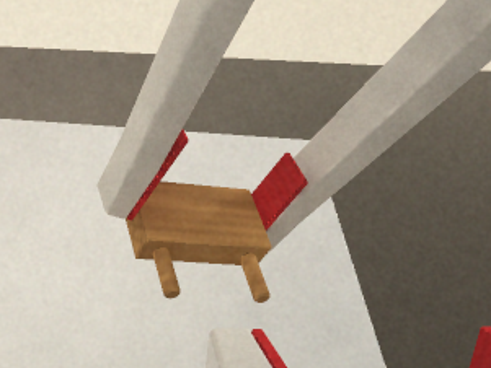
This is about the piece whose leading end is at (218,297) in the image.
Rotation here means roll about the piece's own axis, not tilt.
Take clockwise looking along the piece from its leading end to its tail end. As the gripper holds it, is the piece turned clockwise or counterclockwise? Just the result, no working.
counterclockwise
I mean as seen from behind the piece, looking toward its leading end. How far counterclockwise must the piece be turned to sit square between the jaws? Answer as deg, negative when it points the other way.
+12
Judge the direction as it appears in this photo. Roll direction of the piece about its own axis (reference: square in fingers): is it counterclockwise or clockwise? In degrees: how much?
counterclockwise, 12 deg
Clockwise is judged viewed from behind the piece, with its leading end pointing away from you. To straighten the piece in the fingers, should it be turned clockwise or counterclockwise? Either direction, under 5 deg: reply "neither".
counterclockwise
